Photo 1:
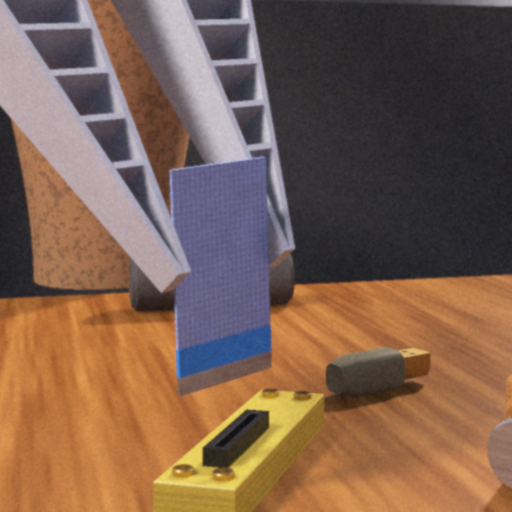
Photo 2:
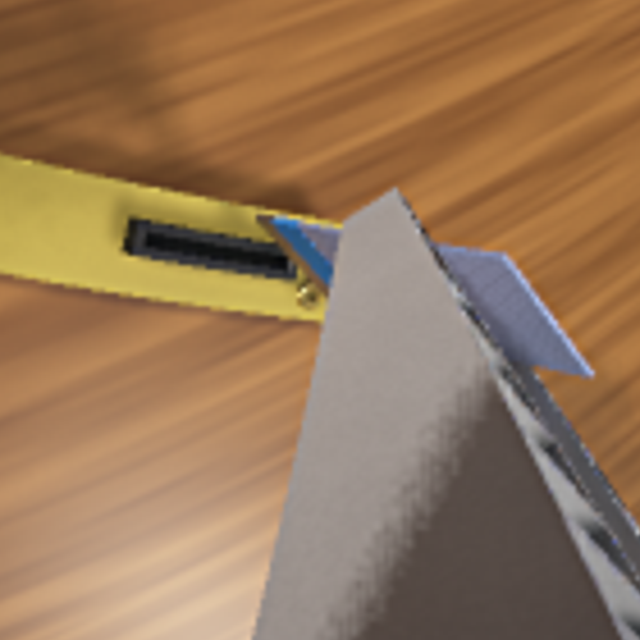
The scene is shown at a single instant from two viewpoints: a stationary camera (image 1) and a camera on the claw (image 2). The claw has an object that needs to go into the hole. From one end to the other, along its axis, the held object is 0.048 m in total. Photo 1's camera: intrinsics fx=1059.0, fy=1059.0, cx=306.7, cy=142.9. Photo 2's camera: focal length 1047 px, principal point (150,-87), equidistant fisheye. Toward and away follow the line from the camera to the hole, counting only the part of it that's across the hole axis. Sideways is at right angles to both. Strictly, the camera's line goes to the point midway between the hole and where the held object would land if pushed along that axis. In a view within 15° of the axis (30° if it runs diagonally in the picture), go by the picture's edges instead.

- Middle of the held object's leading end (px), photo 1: (226,381)
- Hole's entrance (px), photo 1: (237,428)
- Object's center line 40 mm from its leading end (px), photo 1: (220,201)
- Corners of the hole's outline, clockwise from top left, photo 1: (213,445), (251,411), (259,412), (222,446)
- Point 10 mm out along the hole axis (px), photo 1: (237,384)
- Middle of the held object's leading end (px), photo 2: (304,269)
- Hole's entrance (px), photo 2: (220,252)
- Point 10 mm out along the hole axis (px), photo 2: (251,261)
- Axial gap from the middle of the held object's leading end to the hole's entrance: 12.8 mm
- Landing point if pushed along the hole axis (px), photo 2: (262,258)
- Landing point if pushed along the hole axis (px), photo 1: (226,438)

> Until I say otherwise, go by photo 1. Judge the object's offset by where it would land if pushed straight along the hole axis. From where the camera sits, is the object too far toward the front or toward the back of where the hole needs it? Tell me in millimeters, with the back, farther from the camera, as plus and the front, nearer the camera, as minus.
-7.5 mm

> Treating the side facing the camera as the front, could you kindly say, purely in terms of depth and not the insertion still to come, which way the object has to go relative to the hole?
Toward the back

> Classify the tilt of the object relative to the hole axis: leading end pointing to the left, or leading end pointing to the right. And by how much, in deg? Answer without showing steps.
Right, 1°

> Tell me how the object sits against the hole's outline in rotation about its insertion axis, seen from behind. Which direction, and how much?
Clockwise, 32 degrees

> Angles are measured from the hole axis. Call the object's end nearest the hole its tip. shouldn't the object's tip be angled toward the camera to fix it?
yes

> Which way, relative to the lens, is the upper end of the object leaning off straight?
Toward the lens

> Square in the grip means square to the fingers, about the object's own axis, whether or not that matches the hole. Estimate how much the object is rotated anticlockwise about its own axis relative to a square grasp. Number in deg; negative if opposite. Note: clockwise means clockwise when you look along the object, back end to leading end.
0
